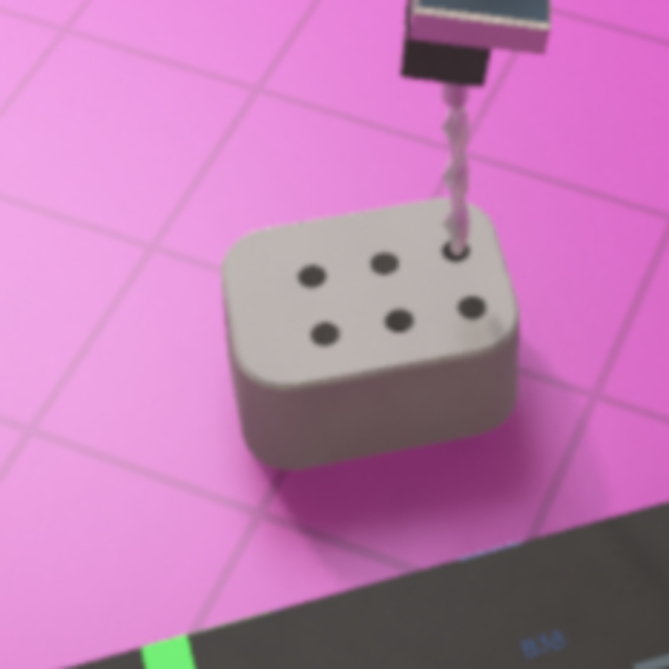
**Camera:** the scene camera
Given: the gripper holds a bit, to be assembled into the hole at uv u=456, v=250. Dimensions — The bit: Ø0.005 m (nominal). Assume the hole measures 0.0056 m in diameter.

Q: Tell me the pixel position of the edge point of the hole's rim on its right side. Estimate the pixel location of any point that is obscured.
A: x=470, y=250
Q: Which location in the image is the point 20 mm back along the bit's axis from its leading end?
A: x=456, y=170
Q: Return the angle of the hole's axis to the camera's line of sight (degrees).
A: 41°
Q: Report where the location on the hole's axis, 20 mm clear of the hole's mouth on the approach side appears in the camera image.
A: x=456, y=177
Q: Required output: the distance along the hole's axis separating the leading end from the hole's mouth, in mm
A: 10 mm
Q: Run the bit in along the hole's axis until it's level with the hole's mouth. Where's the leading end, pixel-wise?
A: x=456, y=281
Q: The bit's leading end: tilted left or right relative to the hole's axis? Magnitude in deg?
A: Right, 1°
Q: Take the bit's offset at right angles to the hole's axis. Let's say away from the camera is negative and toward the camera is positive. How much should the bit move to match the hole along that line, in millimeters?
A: -7 mm
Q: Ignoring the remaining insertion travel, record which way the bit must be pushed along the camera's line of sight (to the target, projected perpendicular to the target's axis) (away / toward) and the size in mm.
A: Away, 7 mm
